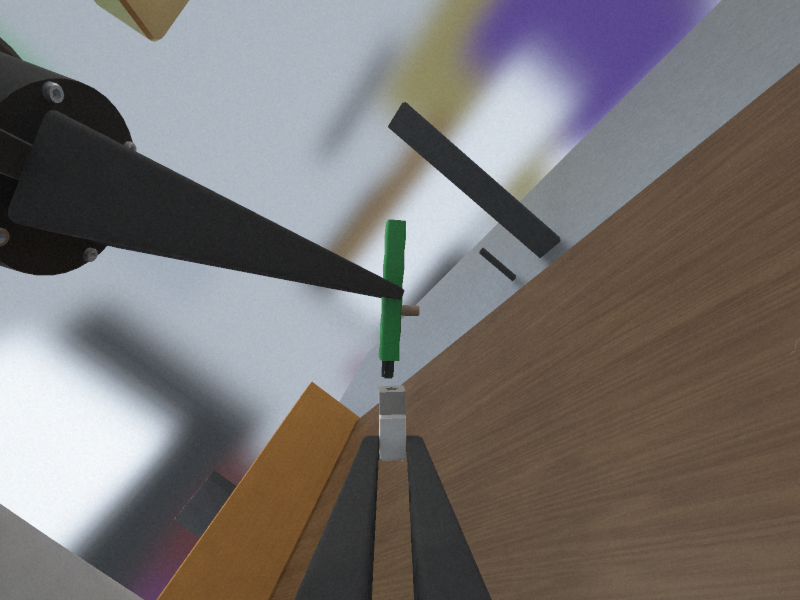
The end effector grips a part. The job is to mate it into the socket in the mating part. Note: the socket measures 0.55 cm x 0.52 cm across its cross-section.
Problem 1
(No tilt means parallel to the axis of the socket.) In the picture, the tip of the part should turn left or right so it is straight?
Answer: right
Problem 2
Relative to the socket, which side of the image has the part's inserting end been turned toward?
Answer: Left
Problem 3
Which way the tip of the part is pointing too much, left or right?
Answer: It points too much to the left.
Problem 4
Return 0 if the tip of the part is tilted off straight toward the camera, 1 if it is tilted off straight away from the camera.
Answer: 1
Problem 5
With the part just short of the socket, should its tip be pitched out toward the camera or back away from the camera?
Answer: Out toward the camera
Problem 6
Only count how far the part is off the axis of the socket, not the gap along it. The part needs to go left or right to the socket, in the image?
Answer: Right
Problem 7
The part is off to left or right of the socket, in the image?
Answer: Left
